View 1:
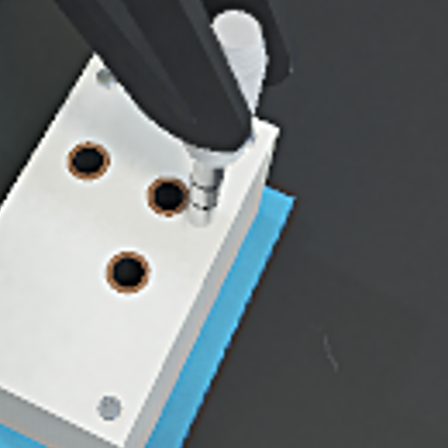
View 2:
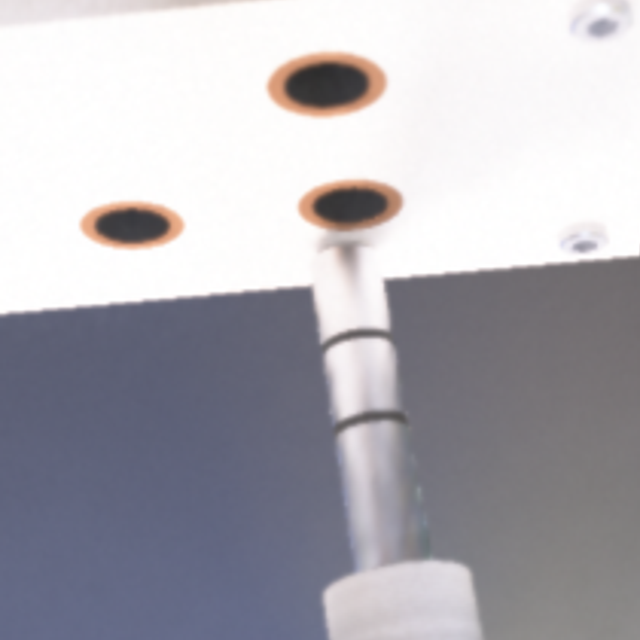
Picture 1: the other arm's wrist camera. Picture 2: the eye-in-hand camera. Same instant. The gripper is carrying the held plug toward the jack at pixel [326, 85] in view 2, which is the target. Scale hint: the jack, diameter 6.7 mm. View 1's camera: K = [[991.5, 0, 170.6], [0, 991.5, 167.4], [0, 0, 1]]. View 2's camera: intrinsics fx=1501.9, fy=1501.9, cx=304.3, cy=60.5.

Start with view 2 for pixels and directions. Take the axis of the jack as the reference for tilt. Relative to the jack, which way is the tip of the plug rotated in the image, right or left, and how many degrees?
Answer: Left, 5 degrees
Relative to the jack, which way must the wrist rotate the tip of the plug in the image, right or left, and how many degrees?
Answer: Right, 5 degrees
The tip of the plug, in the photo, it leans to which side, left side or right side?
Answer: left
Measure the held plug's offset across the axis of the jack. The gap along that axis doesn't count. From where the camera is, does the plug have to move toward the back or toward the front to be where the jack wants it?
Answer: front
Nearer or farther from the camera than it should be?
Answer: farther
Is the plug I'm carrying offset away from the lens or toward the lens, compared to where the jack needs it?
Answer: It's offset away from the lens.
